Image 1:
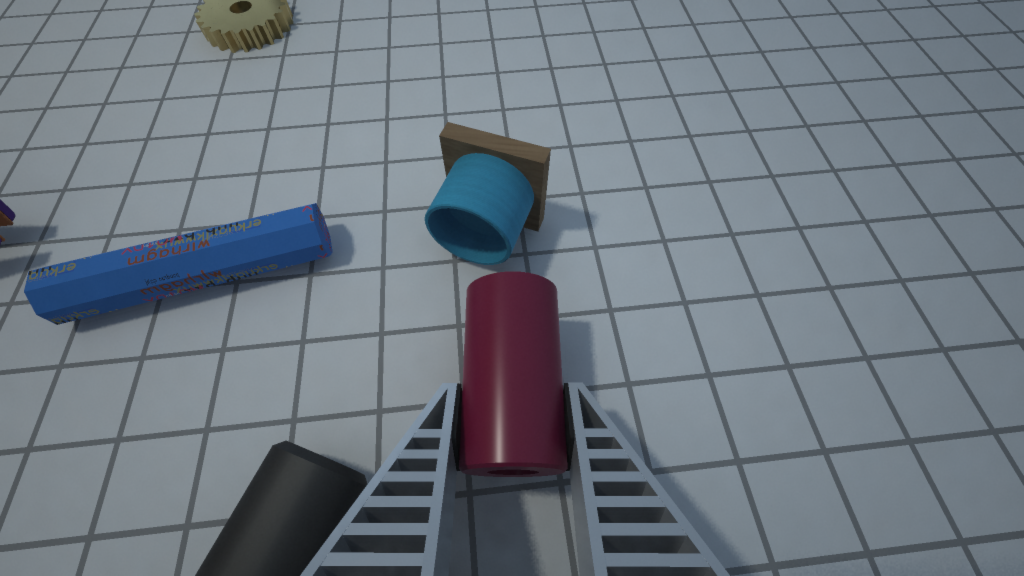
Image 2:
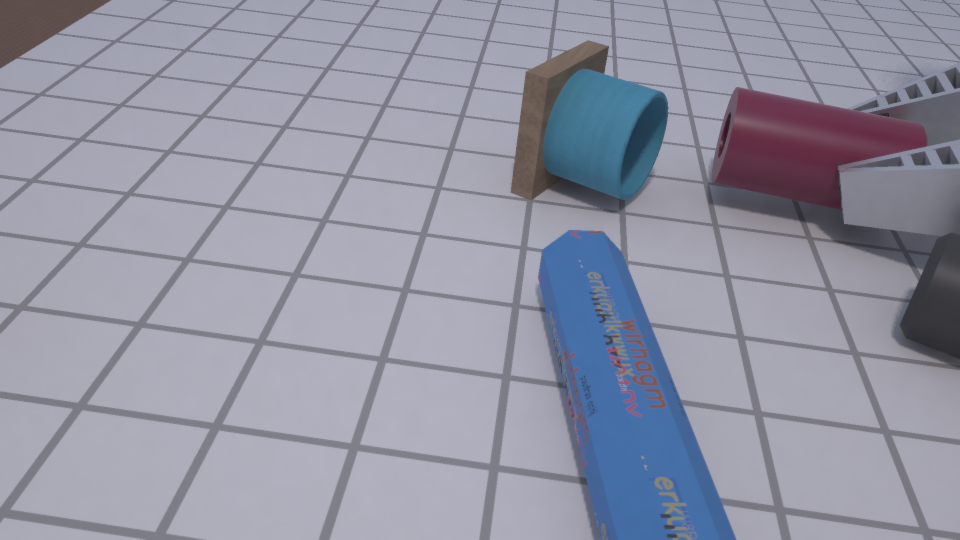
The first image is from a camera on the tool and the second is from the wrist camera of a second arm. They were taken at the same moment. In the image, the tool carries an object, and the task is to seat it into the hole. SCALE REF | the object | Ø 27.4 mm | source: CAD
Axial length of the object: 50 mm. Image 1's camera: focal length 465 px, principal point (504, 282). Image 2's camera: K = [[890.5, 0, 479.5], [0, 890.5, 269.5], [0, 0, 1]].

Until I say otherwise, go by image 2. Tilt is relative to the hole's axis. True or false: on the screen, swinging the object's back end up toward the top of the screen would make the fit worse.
True

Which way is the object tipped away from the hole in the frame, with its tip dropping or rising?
dropping

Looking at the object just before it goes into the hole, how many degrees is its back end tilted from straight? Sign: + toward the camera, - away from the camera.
-20°

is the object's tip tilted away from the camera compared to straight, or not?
no

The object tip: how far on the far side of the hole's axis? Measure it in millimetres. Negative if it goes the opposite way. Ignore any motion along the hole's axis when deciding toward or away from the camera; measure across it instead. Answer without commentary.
19

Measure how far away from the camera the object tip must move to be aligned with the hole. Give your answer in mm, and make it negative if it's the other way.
-19

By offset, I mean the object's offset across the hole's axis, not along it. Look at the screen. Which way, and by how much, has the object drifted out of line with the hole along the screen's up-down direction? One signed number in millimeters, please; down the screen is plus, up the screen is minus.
-10 mm

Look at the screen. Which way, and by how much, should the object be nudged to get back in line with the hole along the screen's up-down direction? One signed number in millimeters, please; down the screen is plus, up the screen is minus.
+10 mm
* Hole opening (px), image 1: (467, 237)
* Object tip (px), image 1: (511, 293)
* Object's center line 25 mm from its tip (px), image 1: (512, 374)
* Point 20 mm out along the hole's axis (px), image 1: (441, 287)
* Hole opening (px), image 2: (644, 146)
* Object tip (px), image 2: (724, 135)
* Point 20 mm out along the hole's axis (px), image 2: (713, 170)
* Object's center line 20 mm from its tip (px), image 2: (796, 150)
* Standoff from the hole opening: 15 mm
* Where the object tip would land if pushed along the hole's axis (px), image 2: (674, 119)
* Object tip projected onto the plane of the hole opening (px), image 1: (528, 253)

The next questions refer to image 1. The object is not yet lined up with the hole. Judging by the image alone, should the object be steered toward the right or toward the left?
Toward the left

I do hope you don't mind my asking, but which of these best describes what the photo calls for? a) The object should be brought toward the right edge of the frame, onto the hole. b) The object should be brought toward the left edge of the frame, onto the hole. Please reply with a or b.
b
